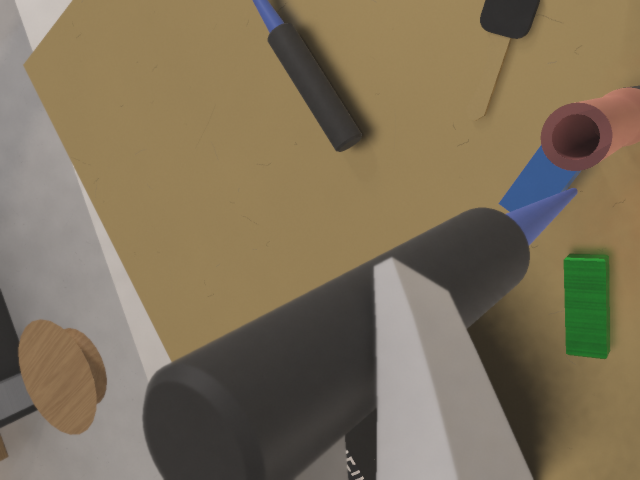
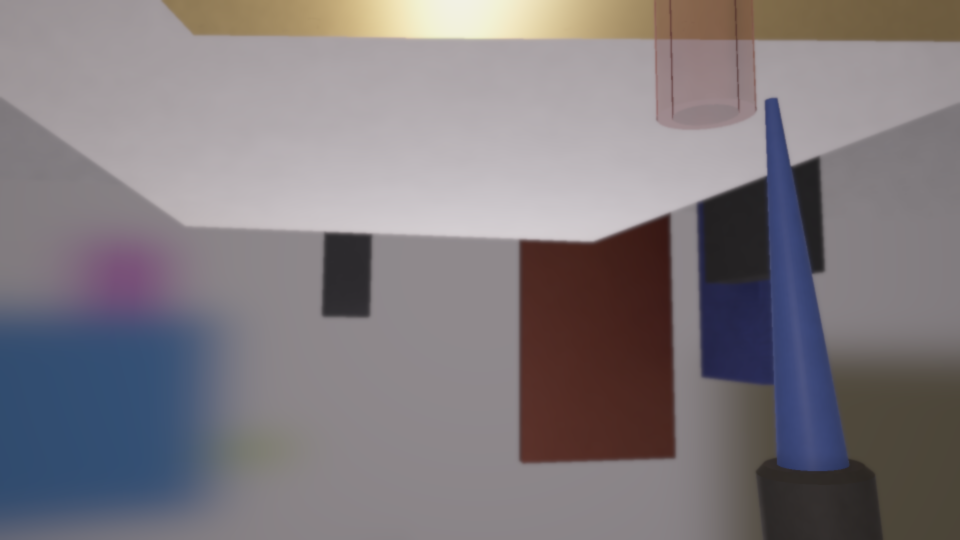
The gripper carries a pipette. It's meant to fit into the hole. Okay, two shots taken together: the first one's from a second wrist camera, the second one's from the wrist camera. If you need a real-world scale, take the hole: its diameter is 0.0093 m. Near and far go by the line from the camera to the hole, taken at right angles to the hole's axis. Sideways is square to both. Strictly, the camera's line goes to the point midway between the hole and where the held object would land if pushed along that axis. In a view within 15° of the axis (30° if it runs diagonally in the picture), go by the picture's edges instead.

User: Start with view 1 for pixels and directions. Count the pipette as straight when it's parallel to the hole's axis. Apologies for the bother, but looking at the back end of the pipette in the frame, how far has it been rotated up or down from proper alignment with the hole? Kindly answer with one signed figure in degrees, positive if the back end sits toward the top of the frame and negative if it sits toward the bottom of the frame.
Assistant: -2°
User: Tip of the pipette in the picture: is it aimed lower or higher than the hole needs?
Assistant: higher
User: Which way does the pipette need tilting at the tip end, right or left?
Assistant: Left
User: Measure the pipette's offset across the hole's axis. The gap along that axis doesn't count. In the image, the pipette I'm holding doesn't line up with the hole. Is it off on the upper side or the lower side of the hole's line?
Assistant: lower
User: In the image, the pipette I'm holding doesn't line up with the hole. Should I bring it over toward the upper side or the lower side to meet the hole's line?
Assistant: upper
